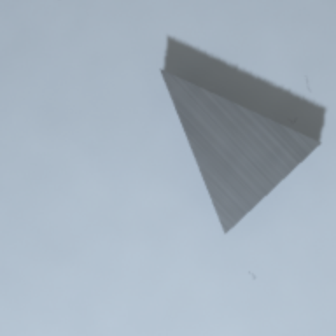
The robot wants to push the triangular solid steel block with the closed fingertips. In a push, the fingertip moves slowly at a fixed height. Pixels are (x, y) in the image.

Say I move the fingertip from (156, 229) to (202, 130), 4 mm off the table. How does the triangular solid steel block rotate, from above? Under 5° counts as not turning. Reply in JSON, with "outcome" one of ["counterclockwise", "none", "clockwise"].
{"outcome": "clockwise"}

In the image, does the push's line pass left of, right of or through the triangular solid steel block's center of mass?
Left of it

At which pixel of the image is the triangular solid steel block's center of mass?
(235, 148)
